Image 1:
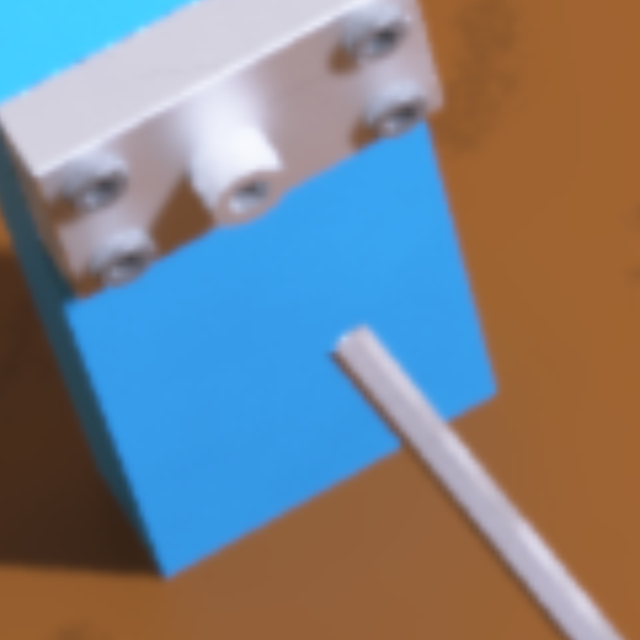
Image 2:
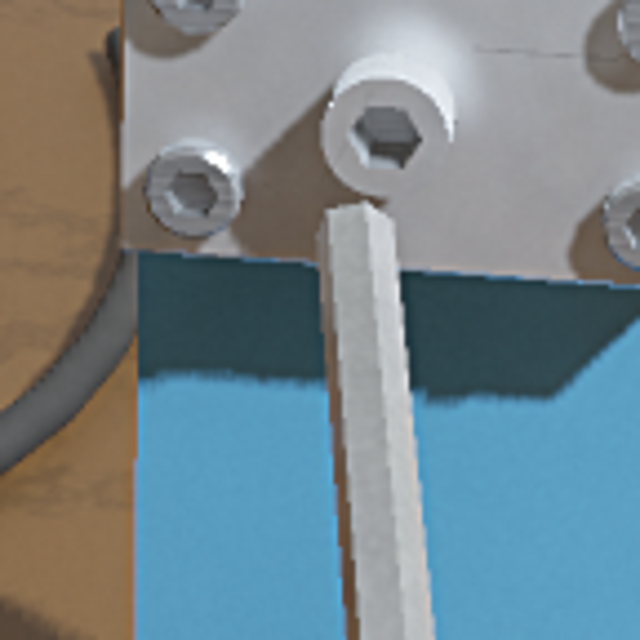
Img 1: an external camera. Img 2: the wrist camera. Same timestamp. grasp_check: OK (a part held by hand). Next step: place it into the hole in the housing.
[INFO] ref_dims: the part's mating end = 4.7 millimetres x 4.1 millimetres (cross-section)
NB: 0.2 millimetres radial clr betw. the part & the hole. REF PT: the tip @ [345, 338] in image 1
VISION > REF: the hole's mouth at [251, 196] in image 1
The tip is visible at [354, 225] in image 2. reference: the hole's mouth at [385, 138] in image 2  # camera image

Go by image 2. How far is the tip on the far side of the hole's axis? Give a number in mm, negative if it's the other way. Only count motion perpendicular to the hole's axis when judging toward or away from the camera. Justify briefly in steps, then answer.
Image 2: tip at [354, 225], hole at [385, 138]
Image 1: tip at [345, 338], hole at [251, 196]
Let g be the gap along the axis, d the offset away from image 2's camera, and s the offset to the right in image 2
s ≈ -0.4 mm
In image 2 it looks 5.6 mm out along the axis: 0.33 g + 0.94 d = 5.6
In image 1 it looks 17.3 mm out along the axis: 0.85 g + 0.49 d + 0.19 s = 17.3
Solving: g = 21.3 mm, d = -1.5 mm
Answer: -1.5
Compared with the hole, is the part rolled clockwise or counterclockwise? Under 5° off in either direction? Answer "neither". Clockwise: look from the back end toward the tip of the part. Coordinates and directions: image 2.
Counterclockwise
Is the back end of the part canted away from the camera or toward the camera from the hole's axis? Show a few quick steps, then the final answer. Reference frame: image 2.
Tip at [354, 225]
20 mm back along its center line: [376, 482]
If it were straight, that would be at [316, 356]
The difference has a component of 122.4 px away from the camera
At about 16.58 px/mm, that's 122.4 / 16.58 = 7.4 mm
Its back end leans asin(7.4 / 20) = 22° that way, so its tip points toward the camera
Answer: Away
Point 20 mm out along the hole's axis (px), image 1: [342, 337]
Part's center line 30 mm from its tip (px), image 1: [532, 567]
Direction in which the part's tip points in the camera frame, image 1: [-0.64, -0.77, 0.05]
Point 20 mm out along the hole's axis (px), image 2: [355, 242]
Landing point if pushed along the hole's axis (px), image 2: [385, 116]
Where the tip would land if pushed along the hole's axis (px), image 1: [248, 188]
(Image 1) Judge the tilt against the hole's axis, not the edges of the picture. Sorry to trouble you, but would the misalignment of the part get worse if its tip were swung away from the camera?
No
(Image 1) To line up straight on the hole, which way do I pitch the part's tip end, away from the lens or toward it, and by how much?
Away from the lens, 26°
